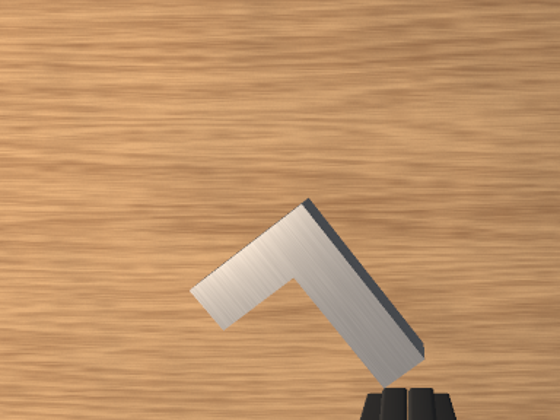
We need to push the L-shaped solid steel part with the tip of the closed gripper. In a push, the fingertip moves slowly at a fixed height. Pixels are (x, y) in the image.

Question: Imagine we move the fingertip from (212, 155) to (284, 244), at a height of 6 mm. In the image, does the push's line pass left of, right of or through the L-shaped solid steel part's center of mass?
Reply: Through it

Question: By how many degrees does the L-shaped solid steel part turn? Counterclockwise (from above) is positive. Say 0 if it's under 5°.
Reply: 0
